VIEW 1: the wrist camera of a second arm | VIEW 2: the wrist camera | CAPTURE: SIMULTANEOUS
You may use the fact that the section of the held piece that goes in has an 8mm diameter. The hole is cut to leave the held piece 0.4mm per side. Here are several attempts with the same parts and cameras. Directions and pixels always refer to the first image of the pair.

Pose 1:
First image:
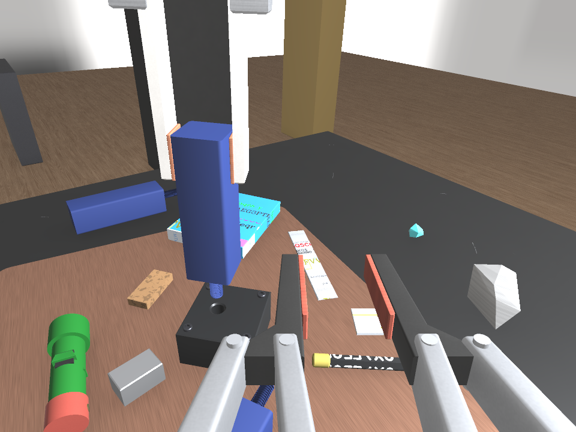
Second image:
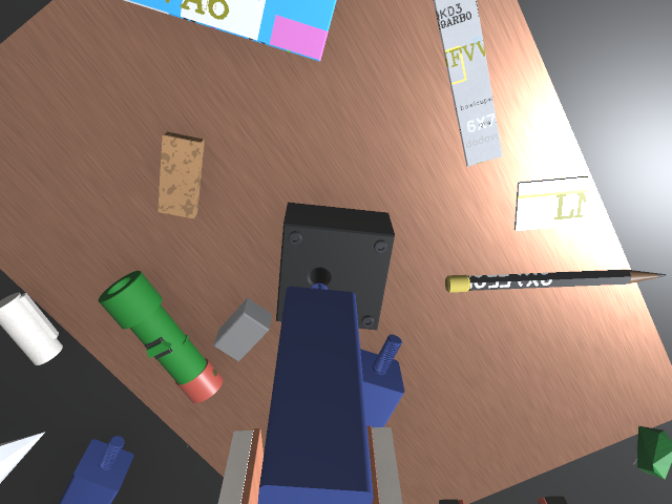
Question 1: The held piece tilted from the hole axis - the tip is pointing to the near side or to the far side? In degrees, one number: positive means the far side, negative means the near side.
0

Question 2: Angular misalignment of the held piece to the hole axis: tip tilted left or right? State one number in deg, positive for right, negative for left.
0

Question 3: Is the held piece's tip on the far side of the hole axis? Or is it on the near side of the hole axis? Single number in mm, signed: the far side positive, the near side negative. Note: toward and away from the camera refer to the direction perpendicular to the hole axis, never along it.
0.0

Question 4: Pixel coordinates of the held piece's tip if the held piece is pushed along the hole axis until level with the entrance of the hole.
(217, 308)

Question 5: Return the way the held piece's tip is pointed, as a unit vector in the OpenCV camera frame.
[-0.03, 0.86, 0.51]

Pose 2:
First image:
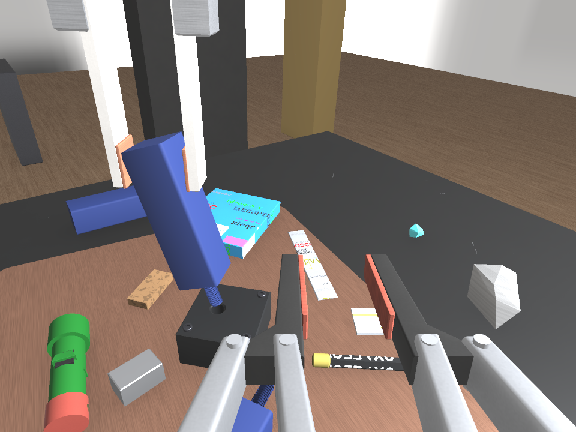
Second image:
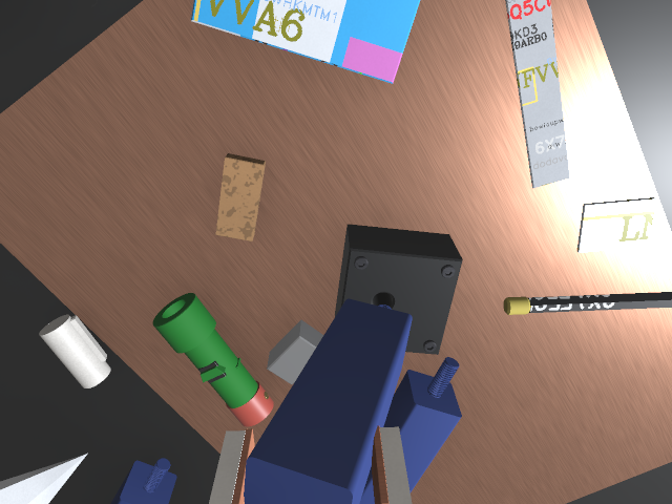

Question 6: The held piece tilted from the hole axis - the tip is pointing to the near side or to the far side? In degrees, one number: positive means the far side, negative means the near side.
-11

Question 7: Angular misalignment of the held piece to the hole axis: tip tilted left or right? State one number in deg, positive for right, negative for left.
15

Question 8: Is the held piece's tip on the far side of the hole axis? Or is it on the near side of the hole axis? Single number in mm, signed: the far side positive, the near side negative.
-1.3

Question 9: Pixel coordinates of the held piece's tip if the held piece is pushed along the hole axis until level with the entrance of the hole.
(217, 309)

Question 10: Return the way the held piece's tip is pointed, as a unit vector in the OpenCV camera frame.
[0.26, 0.88, 0.39]

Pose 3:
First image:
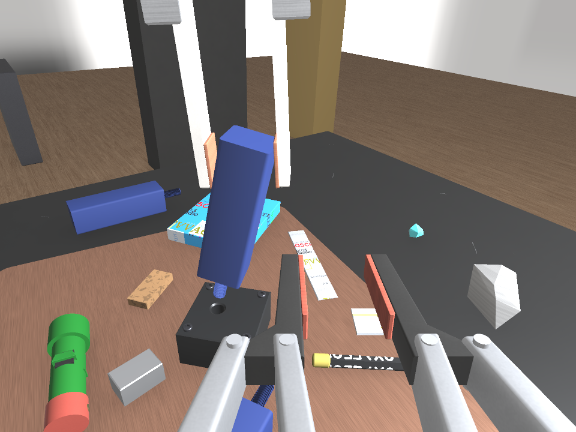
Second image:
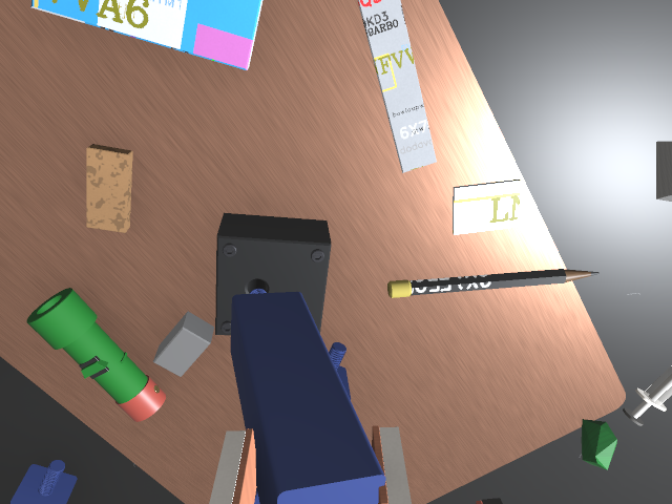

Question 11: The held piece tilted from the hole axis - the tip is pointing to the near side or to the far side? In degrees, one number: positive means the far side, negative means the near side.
3

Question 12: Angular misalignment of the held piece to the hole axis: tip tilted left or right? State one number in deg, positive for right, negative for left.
-11

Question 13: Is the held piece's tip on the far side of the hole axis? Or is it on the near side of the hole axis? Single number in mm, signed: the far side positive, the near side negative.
1.9

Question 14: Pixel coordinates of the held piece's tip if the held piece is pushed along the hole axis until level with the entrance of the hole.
(219, 306)

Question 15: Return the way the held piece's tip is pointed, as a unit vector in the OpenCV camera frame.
[-0.24, 0.83, 0.51]

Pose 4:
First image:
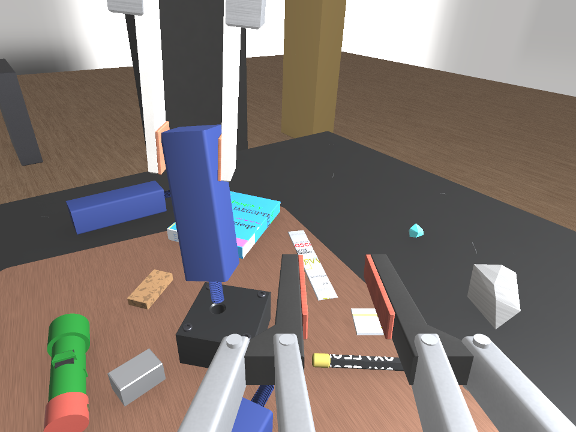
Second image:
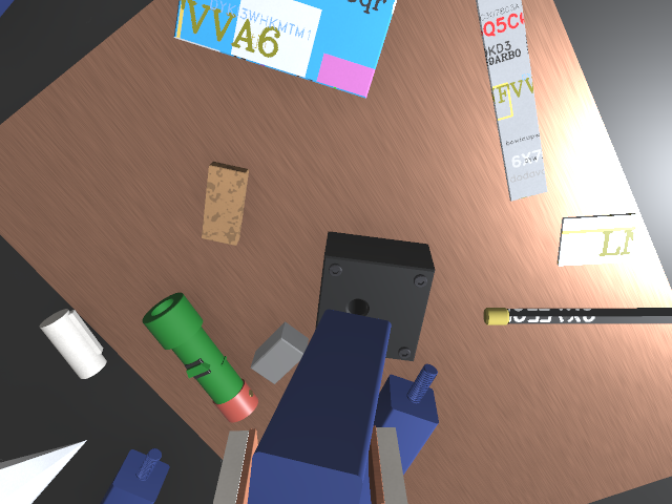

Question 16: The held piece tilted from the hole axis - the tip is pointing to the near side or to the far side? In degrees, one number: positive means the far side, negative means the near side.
-12

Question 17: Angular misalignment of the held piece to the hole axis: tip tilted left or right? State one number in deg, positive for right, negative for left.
4

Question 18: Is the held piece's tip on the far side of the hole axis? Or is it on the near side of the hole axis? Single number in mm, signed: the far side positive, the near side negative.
-2.5

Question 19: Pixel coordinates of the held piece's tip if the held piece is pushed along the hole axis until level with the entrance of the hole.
(218, 310)

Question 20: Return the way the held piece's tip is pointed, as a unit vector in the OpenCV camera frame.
[0.08, 0.94, 0.34]

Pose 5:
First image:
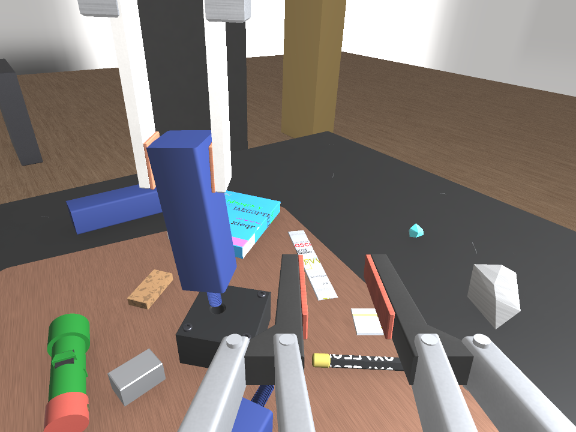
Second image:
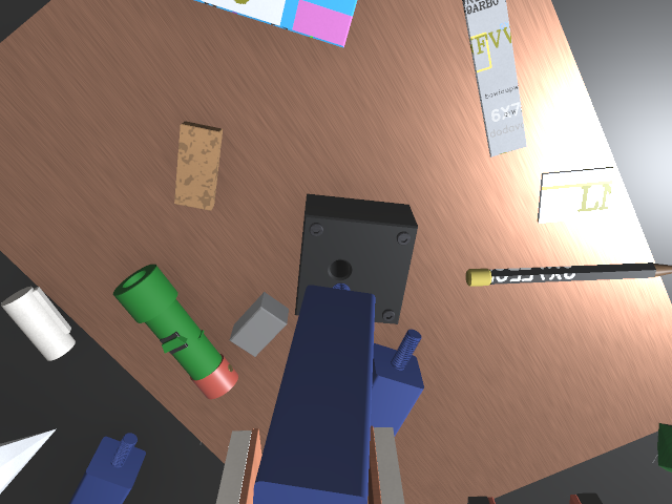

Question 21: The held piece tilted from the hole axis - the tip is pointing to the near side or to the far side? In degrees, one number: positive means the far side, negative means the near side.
-1

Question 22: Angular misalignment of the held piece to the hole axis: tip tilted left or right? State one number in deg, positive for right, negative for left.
6

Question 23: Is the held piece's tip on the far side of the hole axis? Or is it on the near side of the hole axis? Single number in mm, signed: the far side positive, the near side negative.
-4.9

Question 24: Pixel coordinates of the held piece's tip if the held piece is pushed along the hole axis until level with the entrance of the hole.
(216, 313)

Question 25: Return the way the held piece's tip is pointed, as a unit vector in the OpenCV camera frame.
[0.07, 0.86, 0.51]
